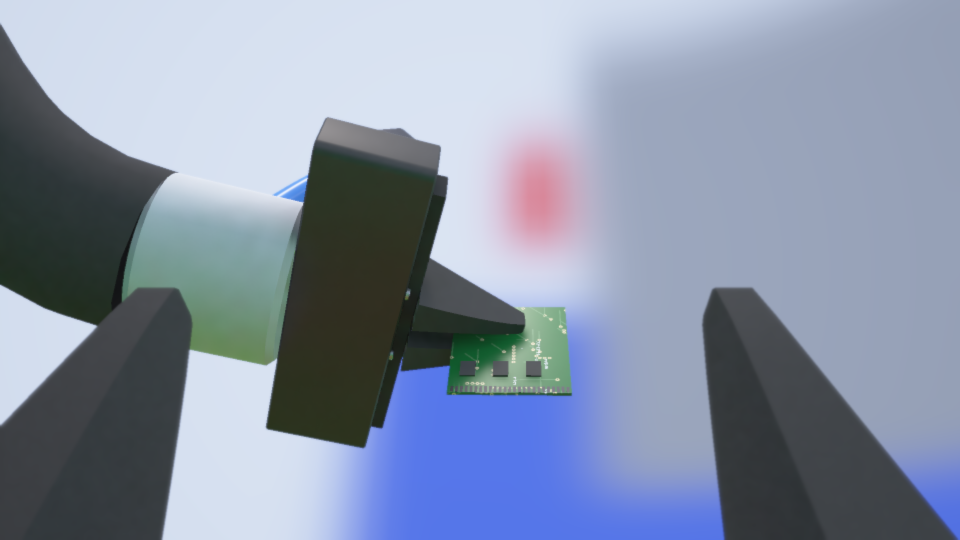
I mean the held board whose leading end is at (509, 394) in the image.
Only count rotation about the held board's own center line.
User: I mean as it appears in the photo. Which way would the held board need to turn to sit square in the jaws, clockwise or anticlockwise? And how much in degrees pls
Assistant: clockwise, 17°
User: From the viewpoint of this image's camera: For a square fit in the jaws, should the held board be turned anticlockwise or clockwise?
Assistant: clockwise
